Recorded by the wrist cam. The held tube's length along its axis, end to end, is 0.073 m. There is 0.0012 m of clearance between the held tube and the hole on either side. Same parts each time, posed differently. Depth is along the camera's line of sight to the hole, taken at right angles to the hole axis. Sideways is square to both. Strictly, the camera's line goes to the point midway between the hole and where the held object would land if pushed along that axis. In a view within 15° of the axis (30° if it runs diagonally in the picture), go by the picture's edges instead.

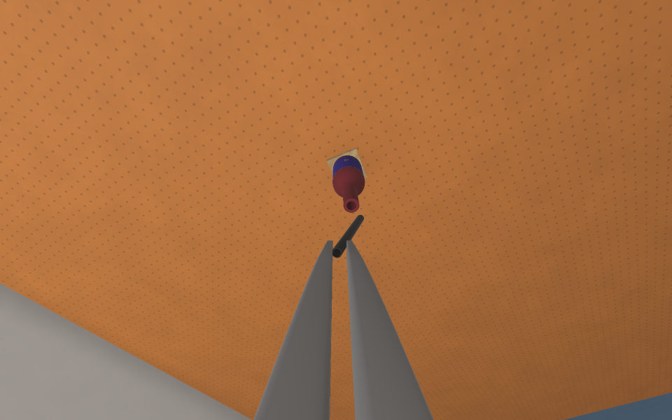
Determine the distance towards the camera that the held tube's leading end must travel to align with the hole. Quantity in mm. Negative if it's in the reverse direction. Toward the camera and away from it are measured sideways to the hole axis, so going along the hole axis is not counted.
4
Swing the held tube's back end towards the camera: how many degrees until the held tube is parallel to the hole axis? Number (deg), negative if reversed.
-14
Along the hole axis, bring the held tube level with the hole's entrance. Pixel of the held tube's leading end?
(358, 208)
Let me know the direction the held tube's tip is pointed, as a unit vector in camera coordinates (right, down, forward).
[0.27, -0.26, 0.93]

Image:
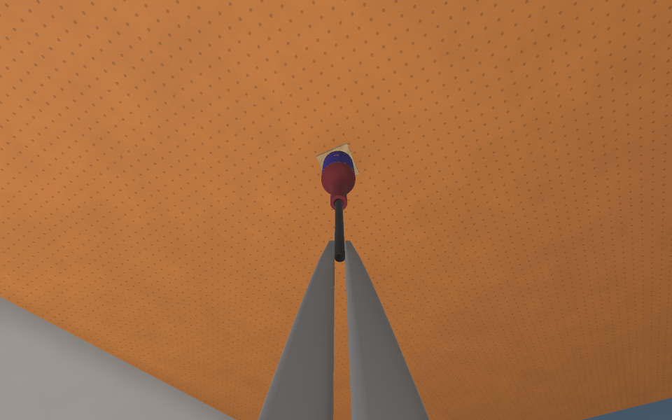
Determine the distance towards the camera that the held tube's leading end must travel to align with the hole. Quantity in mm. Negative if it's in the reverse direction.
0
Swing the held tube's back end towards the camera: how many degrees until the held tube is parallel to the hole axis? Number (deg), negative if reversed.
0
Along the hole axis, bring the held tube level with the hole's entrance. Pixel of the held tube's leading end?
(338, 203)
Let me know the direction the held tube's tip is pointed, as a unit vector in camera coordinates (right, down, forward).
[0.00, -0.46, 0.89]

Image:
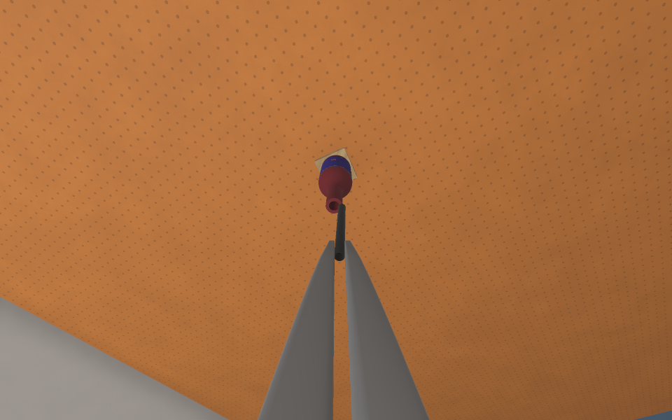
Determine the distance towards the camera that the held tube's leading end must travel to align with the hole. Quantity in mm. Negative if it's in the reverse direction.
0
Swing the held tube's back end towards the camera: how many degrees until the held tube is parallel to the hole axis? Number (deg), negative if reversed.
-2
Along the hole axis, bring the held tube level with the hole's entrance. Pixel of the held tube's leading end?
(341, 206)
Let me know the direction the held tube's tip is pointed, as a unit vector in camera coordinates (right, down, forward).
[0.04, -0.41, 0.91]

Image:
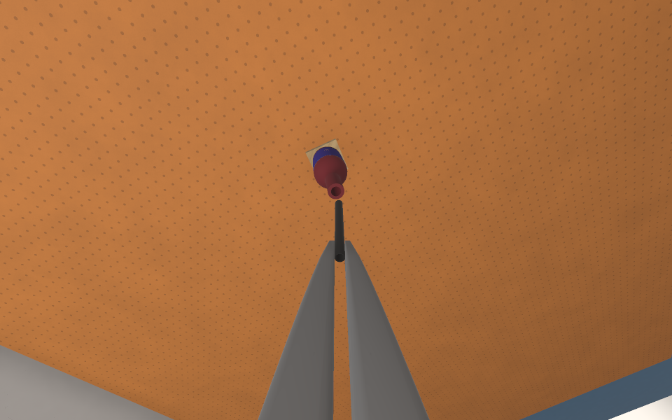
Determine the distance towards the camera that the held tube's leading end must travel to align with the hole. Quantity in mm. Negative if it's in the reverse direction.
7
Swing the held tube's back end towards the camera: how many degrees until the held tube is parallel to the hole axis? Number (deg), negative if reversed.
1
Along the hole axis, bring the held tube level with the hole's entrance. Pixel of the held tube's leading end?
(337, 199)
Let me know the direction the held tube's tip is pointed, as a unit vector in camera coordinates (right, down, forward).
[0.00, -0.46, 0.89]

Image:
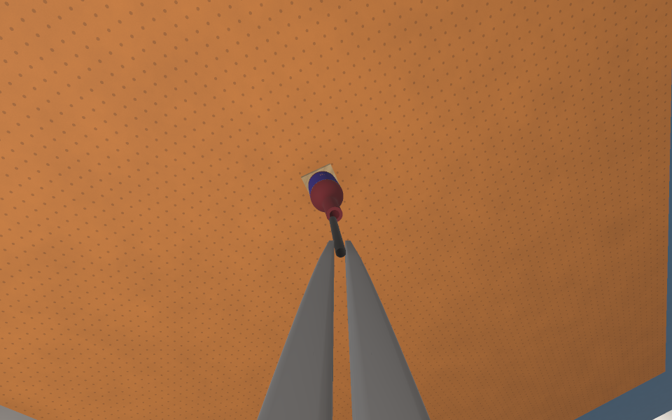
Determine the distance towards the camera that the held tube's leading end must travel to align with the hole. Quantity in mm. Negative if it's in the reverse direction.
2
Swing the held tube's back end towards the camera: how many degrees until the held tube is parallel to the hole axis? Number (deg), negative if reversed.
-8
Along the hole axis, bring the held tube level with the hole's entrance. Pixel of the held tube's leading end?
(332, 218)
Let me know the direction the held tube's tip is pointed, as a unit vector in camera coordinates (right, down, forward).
[-0.07, -0.24, 0.97]

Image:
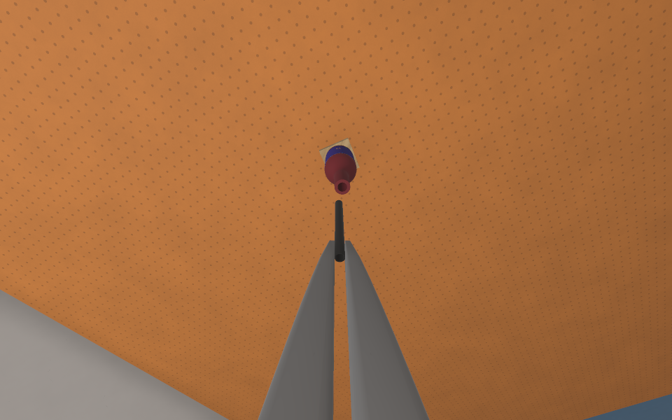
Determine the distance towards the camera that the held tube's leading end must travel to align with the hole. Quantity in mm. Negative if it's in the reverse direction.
6
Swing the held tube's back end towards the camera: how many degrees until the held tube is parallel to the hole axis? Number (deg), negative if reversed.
2
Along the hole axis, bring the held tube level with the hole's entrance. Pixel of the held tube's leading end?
(338, 193)
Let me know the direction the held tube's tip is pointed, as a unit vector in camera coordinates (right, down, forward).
[0.00, -0.46, 0.89]

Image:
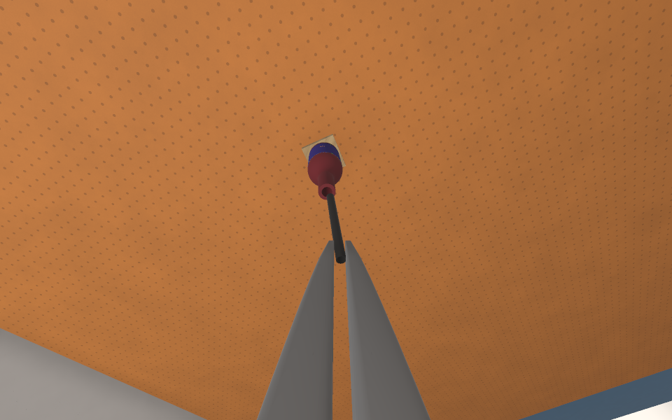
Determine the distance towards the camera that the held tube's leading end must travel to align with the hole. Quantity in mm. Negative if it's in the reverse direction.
4
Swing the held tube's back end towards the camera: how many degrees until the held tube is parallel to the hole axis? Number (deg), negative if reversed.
7
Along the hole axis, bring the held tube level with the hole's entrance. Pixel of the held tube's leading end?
(330, 196)
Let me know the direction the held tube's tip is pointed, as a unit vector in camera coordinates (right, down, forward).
[-0.10, -0.55, 0.83]

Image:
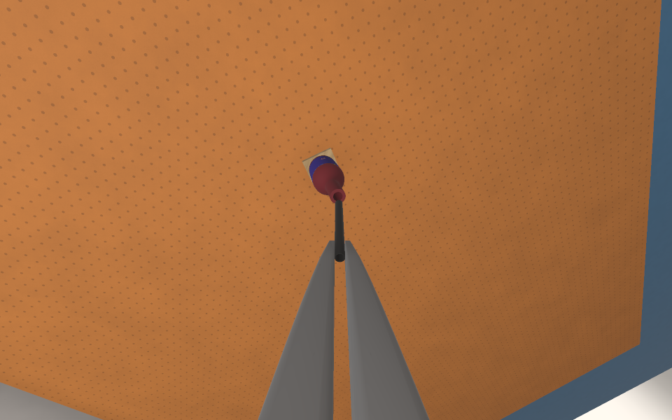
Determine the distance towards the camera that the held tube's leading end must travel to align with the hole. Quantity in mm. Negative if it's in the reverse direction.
-2
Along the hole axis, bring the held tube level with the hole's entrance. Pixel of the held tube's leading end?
(334, 195)
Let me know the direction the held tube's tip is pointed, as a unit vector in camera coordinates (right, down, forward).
[0.00, -0.46, 0.89]
